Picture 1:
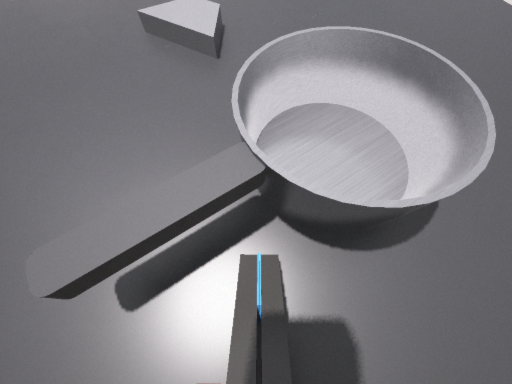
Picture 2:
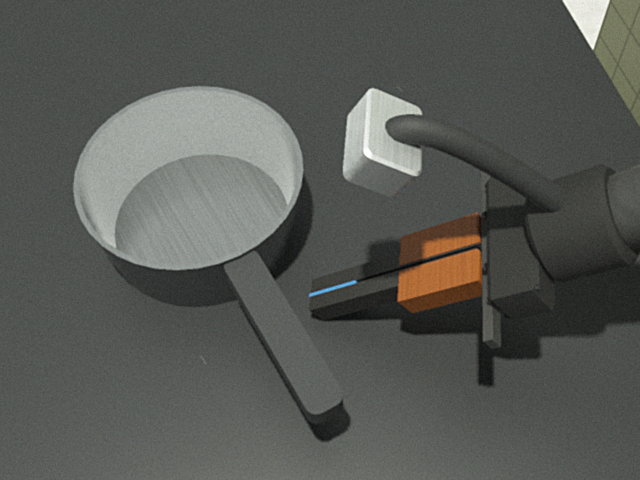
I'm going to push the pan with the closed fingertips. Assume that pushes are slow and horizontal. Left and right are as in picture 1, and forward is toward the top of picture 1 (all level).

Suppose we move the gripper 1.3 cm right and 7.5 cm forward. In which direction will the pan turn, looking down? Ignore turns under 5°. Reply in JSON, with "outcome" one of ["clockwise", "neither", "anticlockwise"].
{"outcome": "clockwise"}

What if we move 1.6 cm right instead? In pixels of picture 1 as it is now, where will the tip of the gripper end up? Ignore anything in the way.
[284, 261]

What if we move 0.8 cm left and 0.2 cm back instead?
[246, 265]
